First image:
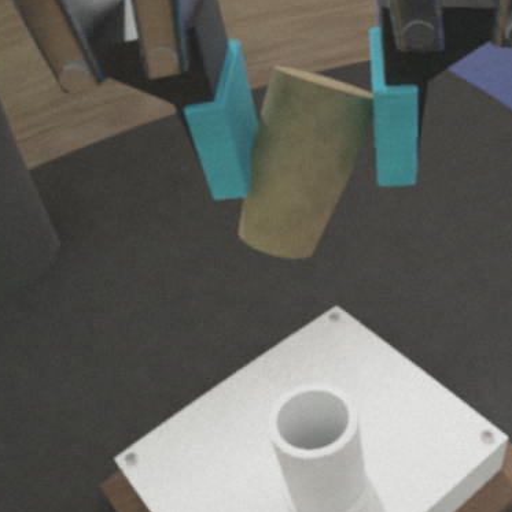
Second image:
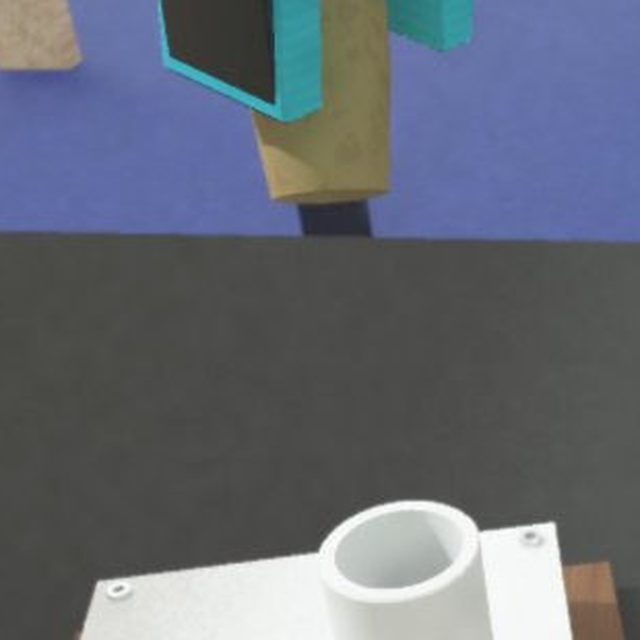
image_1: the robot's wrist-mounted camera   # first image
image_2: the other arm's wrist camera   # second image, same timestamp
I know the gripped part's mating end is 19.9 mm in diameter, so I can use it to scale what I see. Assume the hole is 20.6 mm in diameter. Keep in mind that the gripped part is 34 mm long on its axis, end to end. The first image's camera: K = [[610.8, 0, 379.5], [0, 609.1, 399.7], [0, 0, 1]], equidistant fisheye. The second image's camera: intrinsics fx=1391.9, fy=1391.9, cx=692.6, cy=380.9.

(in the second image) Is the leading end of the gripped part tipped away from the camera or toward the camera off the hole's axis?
Toward
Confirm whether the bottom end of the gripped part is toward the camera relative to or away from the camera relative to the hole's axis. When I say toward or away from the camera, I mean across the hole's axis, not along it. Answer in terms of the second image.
Away
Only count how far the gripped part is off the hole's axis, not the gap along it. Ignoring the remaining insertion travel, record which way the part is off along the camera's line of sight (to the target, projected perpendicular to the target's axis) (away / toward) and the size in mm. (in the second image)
Away, 1 mm
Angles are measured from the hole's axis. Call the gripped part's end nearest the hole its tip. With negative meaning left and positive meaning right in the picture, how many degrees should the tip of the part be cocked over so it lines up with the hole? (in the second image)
4°
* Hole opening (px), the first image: (312, 419)
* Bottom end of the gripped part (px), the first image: (276, 241)
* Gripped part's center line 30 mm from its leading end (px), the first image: (320, 102)
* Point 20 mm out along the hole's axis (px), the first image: (302, 373)
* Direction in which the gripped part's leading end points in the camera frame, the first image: [-0.33, 0.79, 0.51]
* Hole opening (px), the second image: (399, 548)
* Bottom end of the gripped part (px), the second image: (331, 196)
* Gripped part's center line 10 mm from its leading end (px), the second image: (323, 123)
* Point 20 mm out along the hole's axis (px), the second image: (381, 444)
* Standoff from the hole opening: 61 mm
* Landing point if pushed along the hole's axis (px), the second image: (393, 546)
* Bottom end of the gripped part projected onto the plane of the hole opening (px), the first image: (312, 415)
